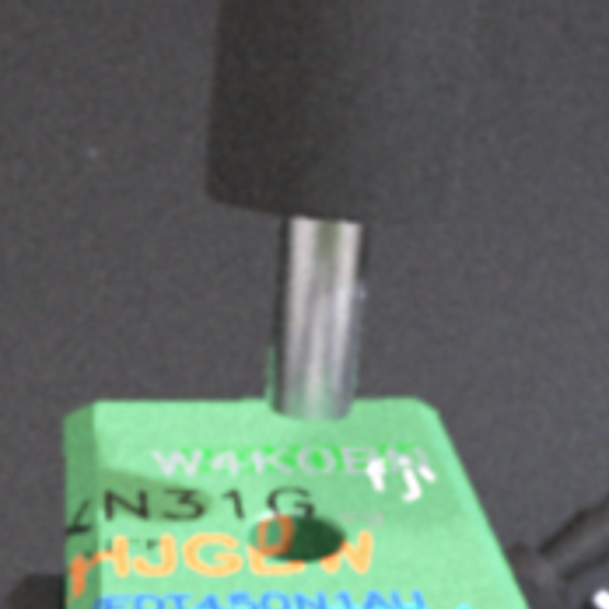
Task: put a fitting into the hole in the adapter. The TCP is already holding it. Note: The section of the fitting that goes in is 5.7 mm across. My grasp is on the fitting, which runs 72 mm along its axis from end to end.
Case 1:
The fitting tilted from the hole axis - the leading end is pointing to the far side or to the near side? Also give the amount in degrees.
10 degrees to the near side
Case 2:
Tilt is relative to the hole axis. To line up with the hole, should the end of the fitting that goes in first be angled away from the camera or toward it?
away
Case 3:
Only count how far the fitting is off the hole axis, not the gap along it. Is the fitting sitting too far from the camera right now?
Yes
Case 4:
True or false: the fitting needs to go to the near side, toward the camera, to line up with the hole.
True
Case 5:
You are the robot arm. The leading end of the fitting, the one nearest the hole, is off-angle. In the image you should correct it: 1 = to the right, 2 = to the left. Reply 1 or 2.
1
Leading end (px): [308, 409]
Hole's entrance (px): [295, 535]
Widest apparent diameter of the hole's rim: 97 px
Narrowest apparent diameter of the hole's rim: 49 px
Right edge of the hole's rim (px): [343, 538]
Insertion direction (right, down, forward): [-0.01, 0.93, 0.37]
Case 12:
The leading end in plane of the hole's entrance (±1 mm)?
No
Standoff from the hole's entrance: 8.7 mm
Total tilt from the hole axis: 10 degrees
